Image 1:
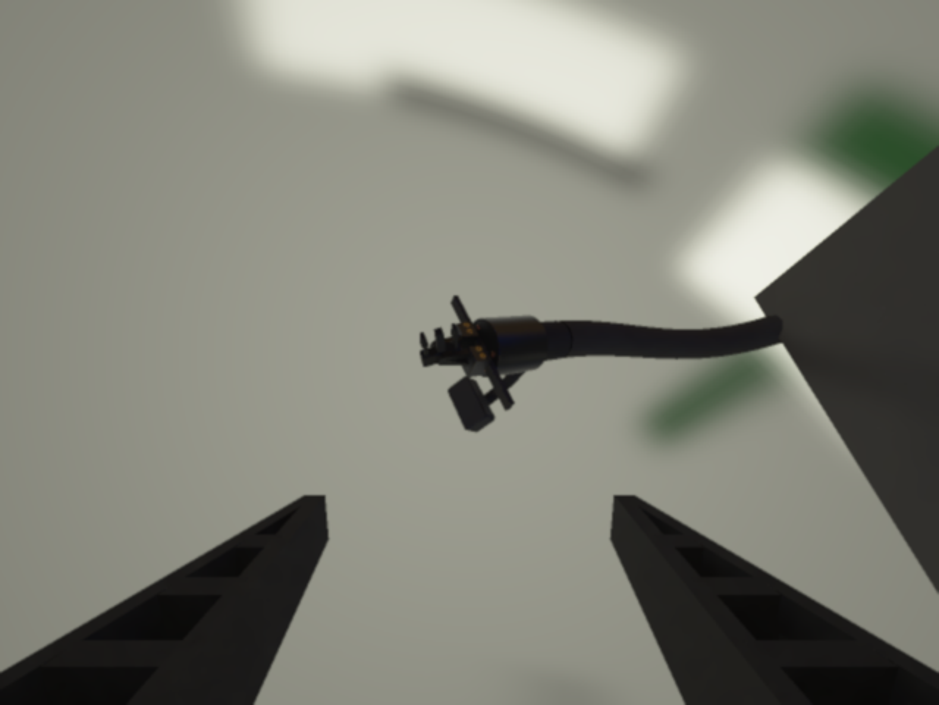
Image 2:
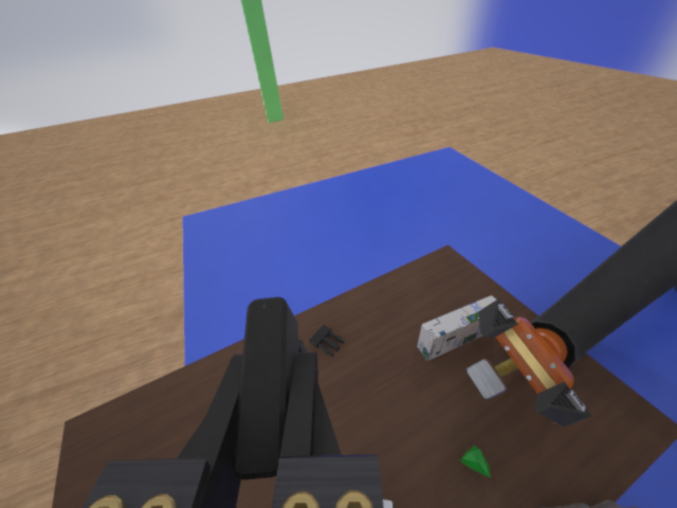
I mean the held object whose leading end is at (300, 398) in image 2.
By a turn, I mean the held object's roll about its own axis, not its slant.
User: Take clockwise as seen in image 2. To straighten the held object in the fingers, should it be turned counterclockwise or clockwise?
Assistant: clockwise
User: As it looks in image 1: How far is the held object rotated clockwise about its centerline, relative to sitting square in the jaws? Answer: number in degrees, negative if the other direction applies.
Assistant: 3
